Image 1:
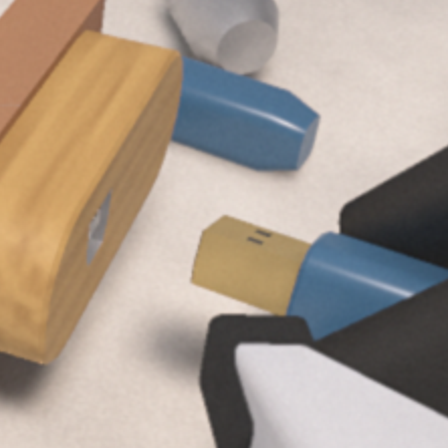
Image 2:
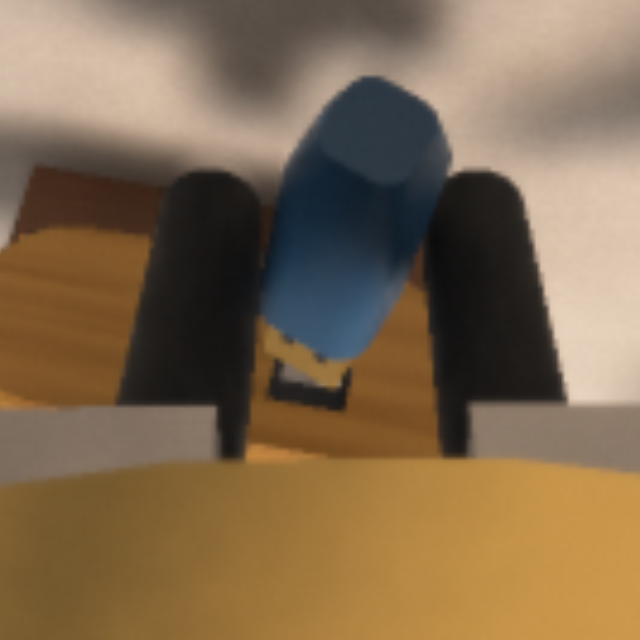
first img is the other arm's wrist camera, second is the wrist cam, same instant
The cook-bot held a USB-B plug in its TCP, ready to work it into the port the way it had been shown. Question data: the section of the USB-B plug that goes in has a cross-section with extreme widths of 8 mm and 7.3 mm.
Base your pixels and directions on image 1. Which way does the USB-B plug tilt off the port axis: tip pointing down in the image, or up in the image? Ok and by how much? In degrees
4 degrees up

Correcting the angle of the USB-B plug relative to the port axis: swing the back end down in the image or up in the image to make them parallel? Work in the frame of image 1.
up

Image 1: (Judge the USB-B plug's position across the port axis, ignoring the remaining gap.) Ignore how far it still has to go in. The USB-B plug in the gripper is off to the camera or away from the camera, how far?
To the camera, 2.2 mm.

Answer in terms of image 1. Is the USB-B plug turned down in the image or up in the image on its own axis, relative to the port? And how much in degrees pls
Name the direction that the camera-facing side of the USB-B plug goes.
18 degrees up

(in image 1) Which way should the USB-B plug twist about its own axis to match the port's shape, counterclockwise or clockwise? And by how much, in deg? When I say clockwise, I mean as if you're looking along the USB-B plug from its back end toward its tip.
18 degrees counterclockwise

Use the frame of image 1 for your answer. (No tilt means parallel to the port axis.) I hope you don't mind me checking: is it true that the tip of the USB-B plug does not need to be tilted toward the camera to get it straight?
No
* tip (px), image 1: [204, 249]
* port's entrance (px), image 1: [98, 230]
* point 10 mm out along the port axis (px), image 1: [176, 251]
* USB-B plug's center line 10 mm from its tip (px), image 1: [286, 278]
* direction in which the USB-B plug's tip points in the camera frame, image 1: [-0.85, -0.33, 0.40]
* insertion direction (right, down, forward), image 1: [-0.91, -0.27, 0.31]
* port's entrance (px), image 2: [312, 372]
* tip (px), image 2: [316, 341]
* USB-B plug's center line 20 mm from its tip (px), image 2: [342, 255]
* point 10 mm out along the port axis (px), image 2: [311, 333]
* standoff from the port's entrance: 13.4 mm
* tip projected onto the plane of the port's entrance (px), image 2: [317, 393]
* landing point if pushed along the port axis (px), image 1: [97, 220]

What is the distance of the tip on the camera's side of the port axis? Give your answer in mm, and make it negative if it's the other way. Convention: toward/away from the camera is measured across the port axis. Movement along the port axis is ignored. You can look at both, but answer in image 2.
2.4
